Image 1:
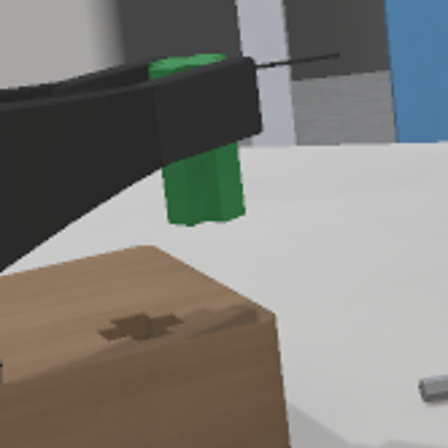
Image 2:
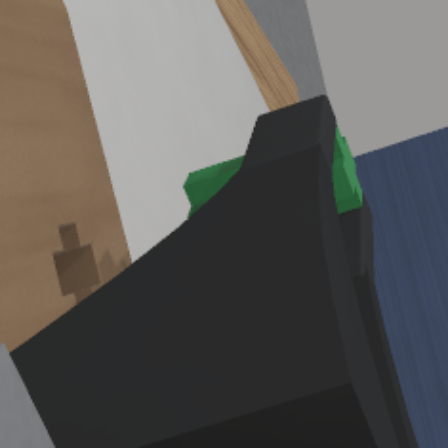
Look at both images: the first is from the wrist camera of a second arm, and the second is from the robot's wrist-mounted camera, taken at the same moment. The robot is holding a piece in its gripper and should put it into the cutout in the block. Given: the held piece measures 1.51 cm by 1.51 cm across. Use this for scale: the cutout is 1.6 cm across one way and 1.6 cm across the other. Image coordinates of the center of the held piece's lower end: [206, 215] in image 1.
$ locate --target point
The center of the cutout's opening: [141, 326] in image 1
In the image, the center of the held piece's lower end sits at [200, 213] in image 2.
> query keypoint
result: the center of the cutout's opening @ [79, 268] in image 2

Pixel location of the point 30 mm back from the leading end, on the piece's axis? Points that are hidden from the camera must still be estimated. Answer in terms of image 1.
[188, 66]
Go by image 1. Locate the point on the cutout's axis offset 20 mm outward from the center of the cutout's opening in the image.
[128, 228]
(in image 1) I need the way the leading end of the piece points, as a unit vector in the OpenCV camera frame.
[0.14, 0.97, 0.21]
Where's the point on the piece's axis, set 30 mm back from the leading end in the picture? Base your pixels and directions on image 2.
[344, 166]
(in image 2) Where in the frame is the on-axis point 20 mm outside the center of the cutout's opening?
[183, 235]
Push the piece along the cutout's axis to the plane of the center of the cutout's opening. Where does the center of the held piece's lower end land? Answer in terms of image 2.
[114, 241]
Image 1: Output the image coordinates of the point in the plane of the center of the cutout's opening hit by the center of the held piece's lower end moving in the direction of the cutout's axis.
[217, 302]
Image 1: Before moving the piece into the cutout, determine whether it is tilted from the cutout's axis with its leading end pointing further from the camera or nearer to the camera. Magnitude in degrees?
0.0 degrees
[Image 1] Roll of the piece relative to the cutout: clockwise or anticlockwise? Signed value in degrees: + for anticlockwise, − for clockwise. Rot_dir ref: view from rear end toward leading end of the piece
+23.0
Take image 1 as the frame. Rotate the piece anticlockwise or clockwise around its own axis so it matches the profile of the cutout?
clockwise
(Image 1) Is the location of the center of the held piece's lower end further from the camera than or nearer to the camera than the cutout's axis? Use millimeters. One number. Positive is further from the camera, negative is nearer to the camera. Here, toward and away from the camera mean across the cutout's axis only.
+9.1
